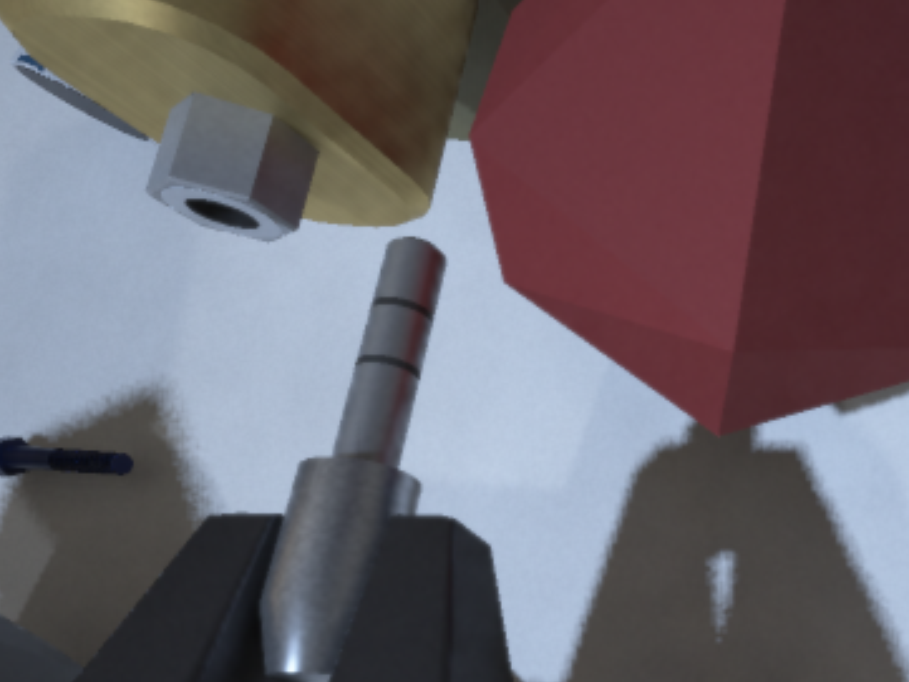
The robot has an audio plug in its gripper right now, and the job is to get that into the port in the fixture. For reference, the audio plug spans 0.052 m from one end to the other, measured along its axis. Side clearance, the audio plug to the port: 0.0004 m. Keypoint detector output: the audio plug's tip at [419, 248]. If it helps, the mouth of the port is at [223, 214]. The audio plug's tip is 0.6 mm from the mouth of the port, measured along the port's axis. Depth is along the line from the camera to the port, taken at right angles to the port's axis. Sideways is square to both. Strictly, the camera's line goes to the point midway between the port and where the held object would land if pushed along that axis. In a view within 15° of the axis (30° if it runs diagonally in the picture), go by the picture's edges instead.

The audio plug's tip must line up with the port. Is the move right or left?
Left
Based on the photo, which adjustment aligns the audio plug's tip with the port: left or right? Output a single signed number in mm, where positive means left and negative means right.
+18.9
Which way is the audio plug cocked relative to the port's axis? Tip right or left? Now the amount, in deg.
1 degree right
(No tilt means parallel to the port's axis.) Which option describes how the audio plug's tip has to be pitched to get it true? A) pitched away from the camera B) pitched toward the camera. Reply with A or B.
B
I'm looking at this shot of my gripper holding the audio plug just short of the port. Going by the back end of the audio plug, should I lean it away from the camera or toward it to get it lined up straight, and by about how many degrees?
Away from the camera, 11°
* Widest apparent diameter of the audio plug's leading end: 44 px
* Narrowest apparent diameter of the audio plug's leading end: 19 px
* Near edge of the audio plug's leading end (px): [422, 239]
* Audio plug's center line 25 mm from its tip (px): [372, 436]
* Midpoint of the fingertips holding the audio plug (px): [357, 526]
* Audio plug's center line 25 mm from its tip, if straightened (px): [371, 447]
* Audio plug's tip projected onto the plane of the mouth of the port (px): [420, 243]
